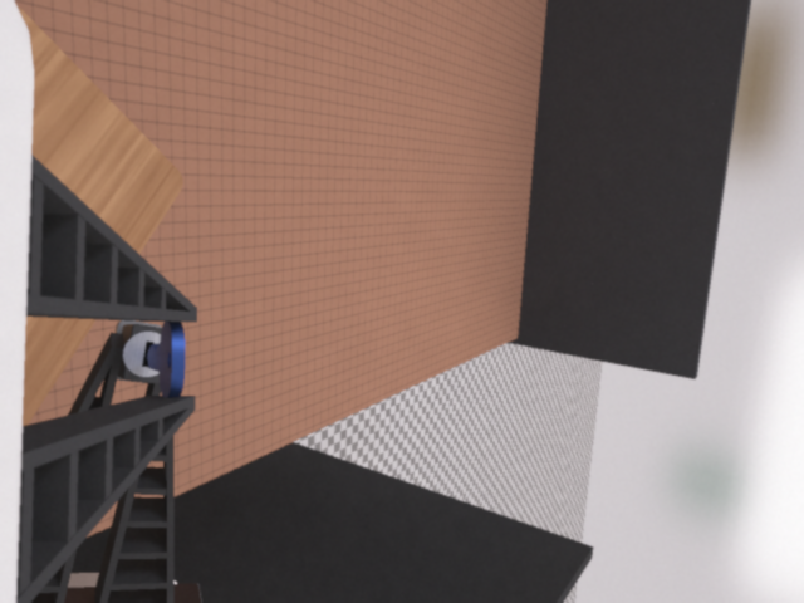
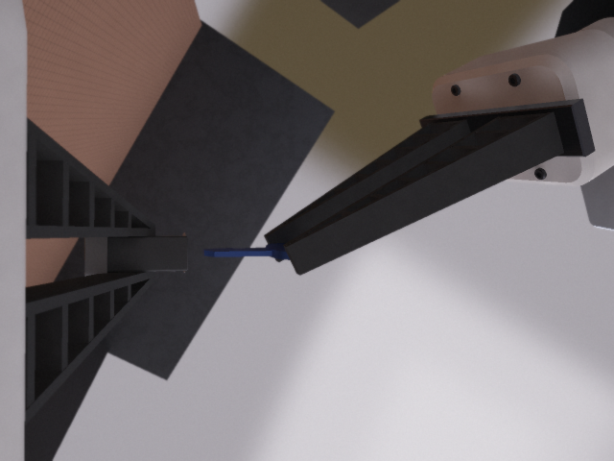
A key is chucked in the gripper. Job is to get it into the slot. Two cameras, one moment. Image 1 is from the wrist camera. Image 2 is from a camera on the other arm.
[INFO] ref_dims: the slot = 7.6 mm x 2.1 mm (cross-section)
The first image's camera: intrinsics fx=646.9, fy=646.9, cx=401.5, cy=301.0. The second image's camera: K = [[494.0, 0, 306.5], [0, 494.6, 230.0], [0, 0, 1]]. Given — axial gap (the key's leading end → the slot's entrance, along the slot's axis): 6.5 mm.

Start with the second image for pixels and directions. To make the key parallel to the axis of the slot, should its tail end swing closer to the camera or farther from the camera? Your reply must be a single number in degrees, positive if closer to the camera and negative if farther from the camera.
0.0
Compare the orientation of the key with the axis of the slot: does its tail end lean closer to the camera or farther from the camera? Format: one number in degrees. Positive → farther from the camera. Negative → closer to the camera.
0.0
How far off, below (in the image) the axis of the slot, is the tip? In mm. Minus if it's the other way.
0.1
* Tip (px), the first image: (151, 354)
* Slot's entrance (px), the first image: (147, 354)
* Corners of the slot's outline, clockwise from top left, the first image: (146, 340), (153, 342), (149, 367), (141, 366)
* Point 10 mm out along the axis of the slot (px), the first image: (153, 355)
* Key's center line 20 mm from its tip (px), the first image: (163, 357)
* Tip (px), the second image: (203, 252)
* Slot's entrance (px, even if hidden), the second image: (184, 252)
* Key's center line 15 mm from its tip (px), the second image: (246, 251)
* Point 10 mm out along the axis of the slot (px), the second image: (213, 252)
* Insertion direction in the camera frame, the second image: [-0.92, -0.01, -0.39]
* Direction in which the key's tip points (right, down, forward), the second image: [-0.92, 0.00, -0.39]
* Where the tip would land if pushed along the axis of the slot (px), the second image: (184, 252)
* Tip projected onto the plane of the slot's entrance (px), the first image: (147, 354)
